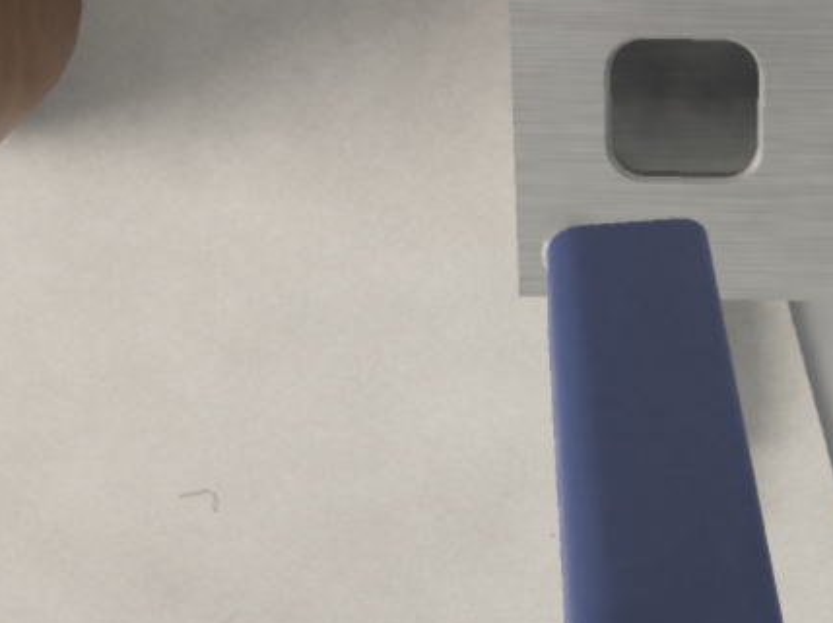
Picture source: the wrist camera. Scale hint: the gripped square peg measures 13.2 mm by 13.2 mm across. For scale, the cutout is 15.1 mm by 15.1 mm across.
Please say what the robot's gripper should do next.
Tilt the gripped square peg's rear end 15 degrees to the left and 15 degrees nearer to the camera, pivoting on its tip. Twist it 3 degrees anticlockwise, as seen from its rear end. Move the gripped square peg 2.1 mm to the right and 4.4 mm nearer to the camera. Then slide it straight in.
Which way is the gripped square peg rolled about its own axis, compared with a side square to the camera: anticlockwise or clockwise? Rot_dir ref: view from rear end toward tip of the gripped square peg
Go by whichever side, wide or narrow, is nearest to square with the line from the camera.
Clockwise
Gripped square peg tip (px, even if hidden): [626, 273]
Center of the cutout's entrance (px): [684, 111]
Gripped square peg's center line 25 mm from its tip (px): [659, 544]
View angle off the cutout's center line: 24 degrees
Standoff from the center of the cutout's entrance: 25.3 mm
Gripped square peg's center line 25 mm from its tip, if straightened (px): [582, 466]
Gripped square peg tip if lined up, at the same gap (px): [661, 231]
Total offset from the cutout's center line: 4.9 mm
